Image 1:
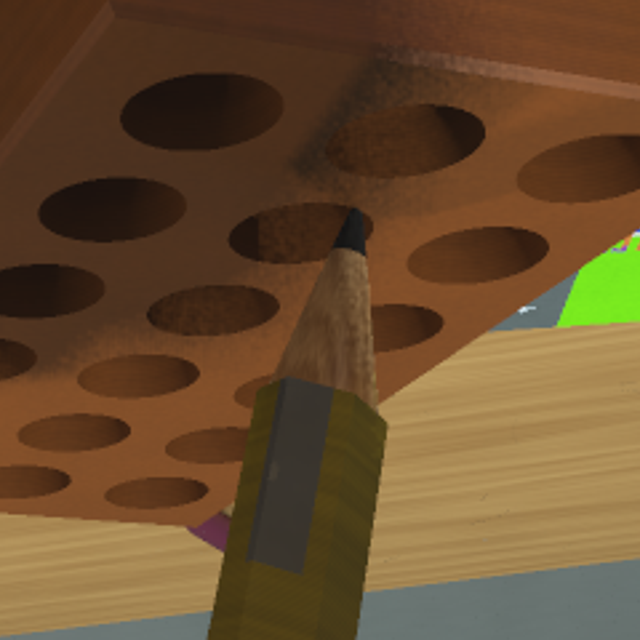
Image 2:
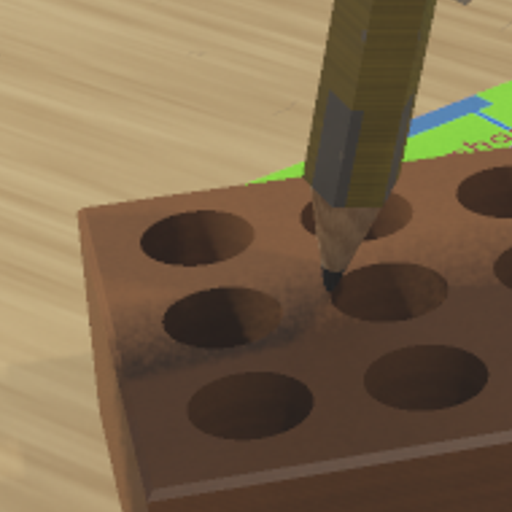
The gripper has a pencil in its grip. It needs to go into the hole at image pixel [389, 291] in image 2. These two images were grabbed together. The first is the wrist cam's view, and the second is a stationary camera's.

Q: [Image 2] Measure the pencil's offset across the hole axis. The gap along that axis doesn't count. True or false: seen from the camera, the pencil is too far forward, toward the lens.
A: False
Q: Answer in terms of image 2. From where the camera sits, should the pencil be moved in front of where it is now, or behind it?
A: in front
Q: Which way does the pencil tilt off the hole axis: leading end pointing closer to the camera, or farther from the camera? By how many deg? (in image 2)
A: 16.9° farther
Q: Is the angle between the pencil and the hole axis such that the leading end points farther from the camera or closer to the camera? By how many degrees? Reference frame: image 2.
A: 16.9° farther
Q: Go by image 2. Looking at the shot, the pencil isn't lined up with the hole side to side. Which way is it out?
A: Left
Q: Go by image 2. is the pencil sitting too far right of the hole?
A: no
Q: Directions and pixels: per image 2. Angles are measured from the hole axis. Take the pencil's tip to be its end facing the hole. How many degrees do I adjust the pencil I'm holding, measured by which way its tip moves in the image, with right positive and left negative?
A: 10.6°
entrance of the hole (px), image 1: (300, 234)
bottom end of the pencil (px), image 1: (356, 211)
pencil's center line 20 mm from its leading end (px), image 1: (316, 435)
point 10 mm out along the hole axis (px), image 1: (319, 343)
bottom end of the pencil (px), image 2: (329, 288)
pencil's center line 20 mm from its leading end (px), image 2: (354, 160)
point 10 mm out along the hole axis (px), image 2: (384, 213)
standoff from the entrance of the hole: 0.3 mm
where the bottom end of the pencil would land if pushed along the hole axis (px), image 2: (329, 290)
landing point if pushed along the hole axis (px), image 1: (355, 207)
